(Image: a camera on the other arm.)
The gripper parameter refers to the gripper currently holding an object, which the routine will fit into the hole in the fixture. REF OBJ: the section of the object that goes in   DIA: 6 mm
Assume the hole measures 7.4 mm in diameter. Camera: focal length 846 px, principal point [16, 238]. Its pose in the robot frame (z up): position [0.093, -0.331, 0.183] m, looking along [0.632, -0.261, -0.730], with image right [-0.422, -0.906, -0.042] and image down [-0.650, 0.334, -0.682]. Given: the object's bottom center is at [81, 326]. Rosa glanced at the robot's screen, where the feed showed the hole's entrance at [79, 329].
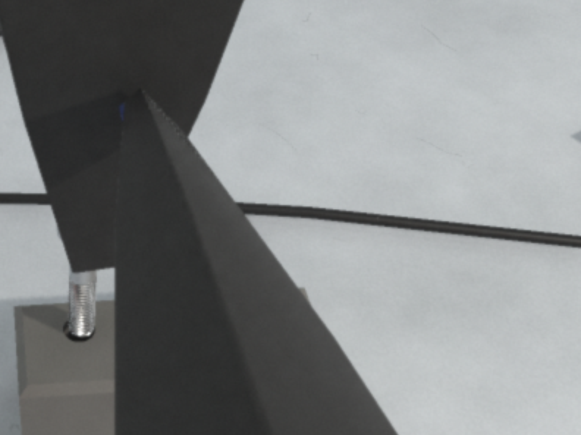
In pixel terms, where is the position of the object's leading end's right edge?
[94, 326]

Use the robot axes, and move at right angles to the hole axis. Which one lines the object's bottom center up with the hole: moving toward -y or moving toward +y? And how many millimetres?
0 mm

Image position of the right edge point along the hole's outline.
[95, 329]

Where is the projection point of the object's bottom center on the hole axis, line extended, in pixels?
[79, 325]

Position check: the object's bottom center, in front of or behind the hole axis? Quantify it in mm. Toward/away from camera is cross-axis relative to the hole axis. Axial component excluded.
0 mm

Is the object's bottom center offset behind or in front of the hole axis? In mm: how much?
0 mm

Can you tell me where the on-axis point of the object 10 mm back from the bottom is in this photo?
[82, 298]

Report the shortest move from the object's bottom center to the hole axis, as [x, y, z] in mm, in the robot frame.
[0.5, 0.3, 0.0]

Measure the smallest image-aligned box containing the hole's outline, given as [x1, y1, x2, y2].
[62, 316, 95, 342]

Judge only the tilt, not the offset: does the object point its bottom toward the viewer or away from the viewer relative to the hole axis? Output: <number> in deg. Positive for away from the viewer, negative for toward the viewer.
0

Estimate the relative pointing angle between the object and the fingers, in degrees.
0

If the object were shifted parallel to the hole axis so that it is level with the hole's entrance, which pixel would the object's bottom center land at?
[81, 330]

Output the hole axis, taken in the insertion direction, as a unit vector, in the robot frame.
[0.00, 0.00, -1.00]
